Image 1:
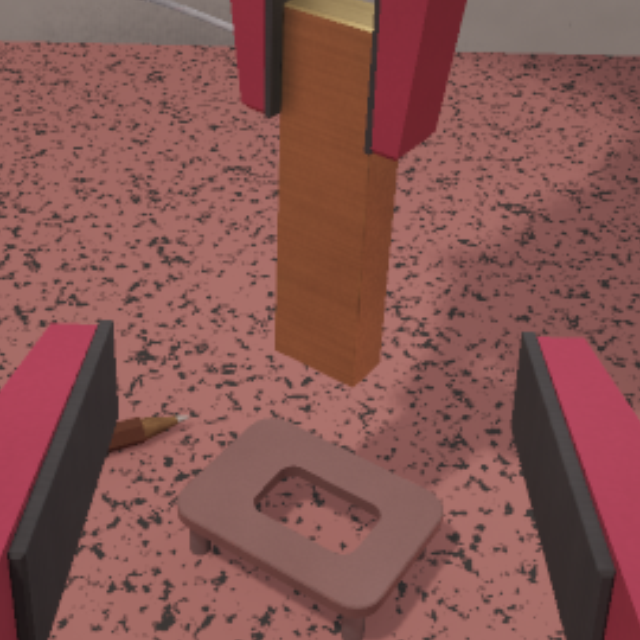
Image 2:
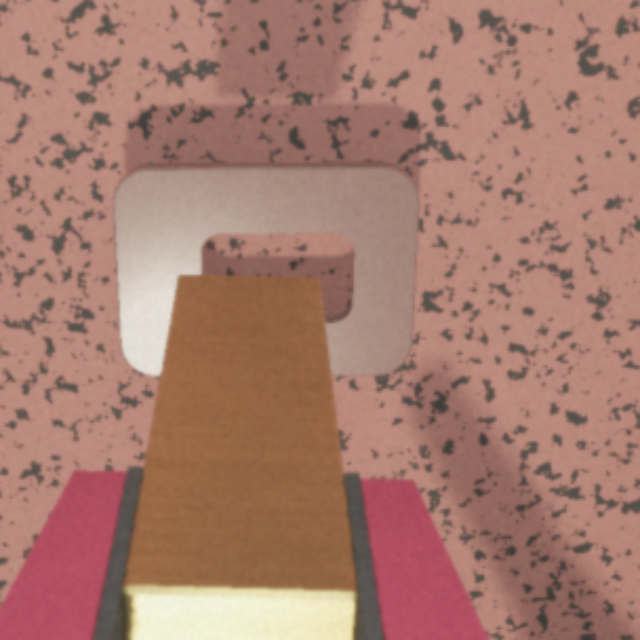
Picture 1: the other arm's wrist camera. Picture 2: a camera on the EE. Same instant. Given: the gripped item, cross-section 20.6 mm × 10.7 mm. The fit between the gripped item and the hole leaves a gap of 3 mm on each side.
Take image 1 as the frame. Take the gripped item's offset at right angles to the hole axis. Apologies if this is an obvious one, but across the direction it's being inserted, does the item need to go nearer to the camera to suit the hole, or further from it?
nearer
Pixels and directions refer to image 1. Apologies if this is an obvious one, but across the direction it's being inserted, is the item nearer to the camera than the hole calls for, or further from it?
further
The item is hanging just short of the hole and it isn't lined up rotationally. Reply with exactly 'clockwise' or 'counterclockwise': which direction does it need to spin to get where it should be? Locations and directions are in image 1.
counterclockwise
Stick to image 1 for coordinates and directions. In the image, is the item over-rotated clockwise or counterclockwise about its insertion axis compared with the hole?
clockwise
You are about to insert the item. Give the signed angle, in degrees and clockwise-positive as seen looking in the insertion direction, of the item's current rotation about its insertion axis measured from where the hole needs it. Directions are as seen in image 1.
+2°
